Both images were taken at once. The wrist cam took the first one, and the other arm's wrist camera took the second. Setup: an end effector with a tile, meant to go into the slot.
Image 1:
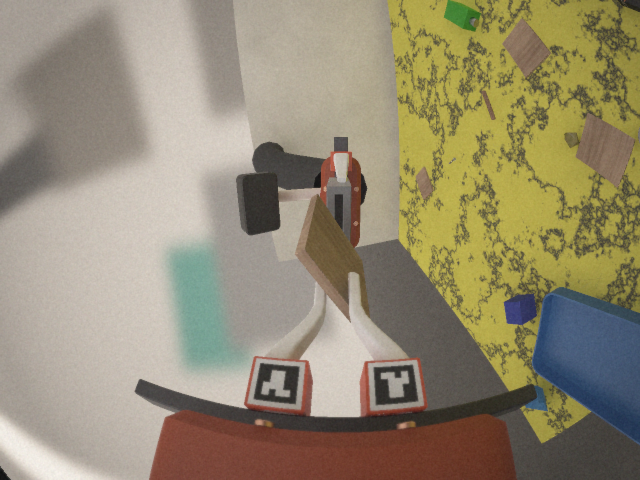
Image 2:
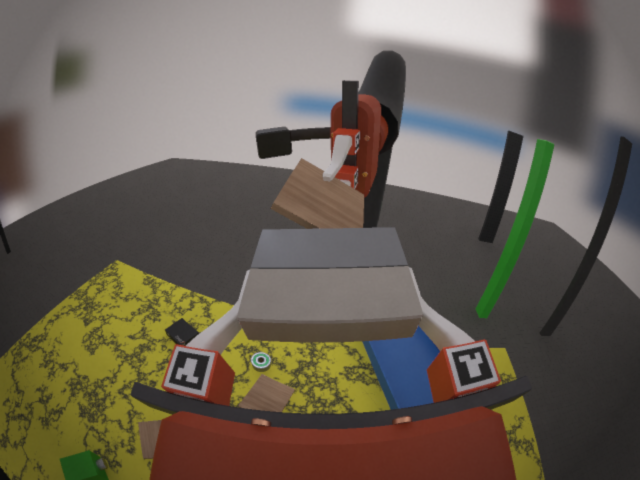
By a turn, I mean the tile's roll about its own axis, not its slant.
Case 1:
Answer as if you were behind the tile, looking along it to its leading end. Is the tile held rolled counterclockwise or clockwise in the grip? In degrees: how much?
counterclockwise, 31°

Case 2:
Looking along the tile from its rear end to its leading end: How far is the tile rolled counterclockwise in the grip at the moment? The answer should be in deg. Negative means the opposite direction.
+31

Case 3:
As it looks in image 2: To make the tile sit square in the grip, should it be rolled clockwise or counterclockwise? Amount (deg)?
counterclockwise, 31°

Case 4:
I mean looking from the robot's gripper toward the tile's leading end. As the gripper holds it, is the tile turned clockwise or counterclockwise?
counterclockwise
